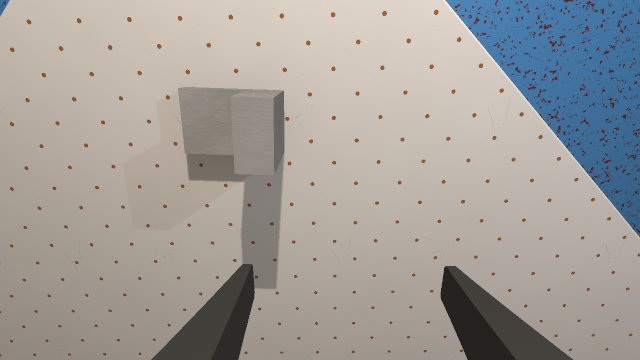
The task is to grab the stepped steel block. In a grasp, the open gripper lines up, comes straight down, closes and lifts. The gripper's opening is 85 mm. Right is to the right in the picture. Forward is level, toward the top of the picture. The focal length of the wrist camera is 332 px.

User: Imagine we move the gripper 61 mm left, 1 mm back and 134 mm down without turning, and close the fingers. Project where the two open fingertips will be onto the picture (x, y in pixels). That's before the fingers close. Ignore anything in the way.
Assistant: (211, 181) and (313, 182)

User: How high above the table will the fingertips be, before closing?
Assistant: 32 mm

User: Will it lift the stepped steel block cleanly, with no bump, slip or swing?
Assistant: No.

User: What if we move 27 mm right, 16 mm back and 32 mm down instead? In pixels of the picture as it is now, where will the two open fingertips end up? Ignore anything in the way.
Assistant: (315, 268) and (467, 269)

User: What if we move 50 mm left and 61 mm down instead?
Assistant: (193, 219) and (329, 220)

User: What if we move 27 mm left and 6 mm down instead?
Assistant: (199, 271) and (381, 273)

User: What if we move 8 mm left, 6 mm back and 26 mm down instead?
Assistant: (249, 258) and (409, 259)
